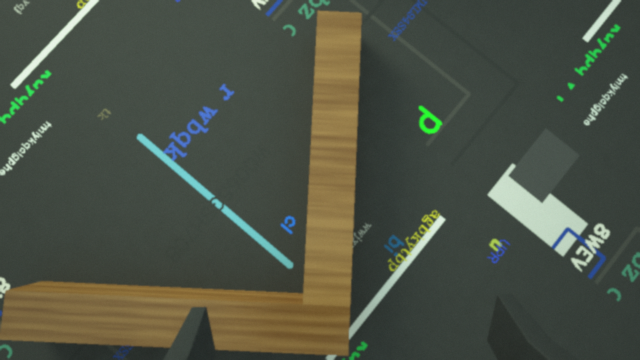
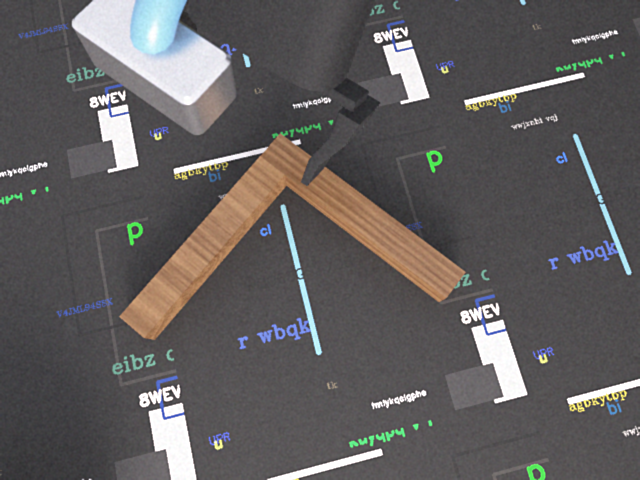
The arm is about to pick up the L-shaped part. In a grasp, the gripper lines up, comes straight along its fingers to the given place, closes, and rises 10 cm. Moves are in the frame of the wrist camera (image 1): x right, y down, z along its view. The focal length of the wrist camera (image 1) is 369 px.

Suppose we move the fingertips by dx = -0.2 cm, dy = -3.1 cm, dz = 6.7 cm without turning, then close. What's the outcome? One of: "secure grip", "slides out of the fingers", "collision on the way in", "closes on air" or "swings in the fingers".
secure grip

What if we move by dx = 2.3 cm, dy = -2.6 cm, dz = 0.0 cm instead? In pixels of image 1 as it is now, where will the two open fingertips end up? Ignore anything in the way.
[282, 249] and [562, 238]

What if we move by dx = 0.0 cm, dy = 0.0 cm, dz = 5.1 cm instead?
[244, 284] and [440, 276]
